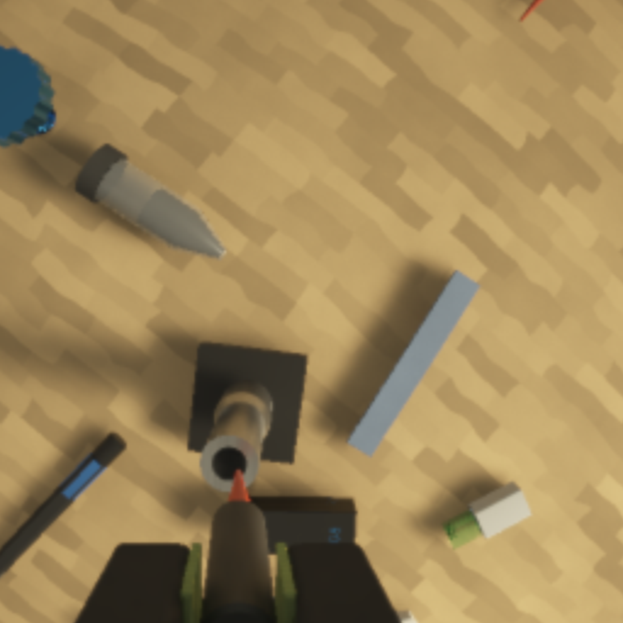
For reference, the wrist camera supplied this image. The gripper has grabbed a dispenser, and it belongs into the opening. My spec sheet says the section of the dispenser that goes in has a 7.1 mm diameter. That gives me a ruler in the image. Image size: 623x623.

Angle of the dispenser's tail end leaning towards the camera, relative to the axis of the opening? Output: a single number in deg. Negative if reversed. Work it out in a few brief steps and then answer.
Leading end at (238, 472)
50 mm back along its center line: (238, 522)
If it were straight, that would be at (223, 536)
The difference has a component of 17.1 px closer to the camera
At about 4.35 px/mm, that's 17.1 / 4.35 = 3.9 mm
Its tail end leans asin(3.9 / 50) = 4° that way, so its leading end points farther from the camera
Final answer: 4
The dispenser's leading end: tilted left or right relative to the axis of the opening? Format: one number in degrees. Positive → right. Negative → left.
-3
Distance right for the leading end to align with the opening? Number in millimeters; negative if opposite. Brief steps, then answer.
Leading end at (238, 472), opening at (229, 464)
Gap along the axis ≈ 8.1 mm
Pushed straight in, it lands at (240, 464)
Its miss has a component of 10.9 px right
Scale that way ≈ 3.43 px/mm
Offset = 10.9 / 3.43 = 3.2 mm
Final answer: -3.2
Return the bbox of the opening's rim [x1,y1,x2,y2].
[211, 446, 247, 481]
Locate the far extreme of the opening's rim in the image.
(224, 480)
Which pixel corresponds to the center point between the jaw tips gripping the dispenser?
(238, 603)
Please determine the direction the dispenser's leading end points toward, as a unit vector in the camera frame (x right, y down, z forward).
[0.00, -0.20, 0.98]
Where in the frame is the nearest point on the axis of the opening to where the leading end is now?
(226, 471)
